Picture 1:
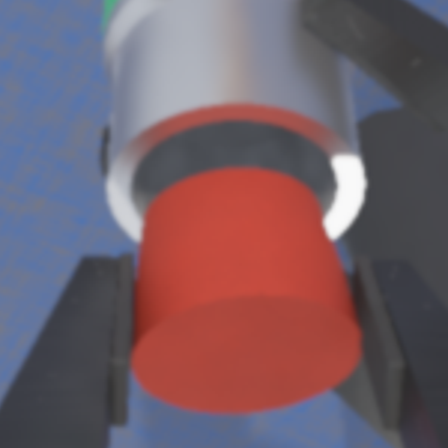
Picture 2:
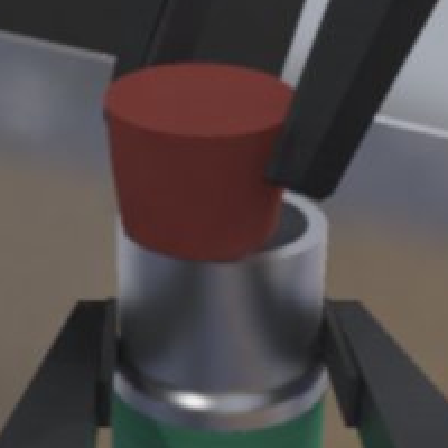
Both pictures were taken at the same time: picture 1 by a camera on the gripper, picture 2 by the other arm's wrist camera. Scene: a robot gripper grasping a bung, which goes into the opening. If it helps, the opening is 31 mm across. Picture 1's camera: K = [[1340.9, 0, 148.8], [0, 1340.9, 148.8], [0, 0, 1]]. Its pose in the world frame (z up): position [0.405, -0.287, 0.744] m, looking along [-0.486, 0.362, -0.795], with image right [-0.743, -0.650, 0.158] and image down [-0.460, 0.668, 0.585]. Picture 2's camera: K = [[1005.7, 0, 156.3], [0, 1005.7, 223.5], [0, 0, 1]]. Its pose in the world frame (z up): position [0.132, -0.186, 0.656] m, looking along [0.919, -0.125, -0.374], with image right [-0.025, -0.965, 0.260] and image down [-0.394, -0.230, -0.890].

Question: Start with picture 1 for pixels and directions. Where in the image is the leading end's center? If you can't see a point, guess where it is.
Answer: [231, 224]

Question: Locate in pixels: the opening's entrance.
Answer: [234, 191]

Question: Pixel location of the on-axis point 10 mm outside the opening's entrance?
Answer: [236, 245]

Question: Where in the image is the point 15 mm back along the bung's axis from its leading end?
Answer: [241, 309]

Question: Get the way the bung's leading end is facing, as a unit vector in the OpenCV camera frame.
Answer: [-0.06, -0.77, 0.63]

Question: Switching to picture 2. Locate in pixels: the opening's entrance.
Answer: [221, 219]

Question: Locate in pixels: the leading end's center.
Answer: [198, 220]

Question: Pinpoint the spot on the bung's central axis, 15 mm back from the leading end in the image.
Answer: [200, 141]

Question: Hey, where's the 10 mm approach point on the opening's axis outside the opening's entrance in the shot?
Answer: [223, 166]

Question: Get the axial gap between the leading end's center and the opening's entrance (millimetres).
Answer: 1

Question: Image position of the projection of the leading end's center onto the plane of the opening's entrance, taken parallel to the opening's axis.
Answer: [197, 227]

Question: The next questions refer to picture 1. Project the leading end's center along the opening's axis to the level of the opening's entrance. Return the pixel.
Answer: [231, 217]

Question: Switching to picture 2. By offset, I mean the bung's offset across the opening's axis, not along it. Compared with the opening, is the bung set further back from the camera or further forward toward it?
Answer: Further forward

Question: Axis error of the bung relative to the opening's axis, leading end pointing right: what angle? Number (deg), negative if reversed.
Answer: -0.9

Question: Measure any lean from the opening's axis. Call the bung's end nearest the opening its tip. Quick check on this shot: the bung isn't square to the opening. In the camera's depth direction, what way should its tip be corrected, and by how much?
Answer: Toward the camera, 5.3°

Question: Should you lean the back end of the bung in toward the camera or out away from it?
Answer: away

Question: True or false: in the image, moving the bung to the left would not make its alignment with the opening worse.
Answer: False

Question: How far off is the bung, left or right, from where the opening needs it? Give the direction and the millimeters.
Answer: 4 mm left

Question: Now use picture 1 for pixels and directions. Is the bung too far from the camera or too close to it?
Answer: Too far from the camera, by 6 mm.
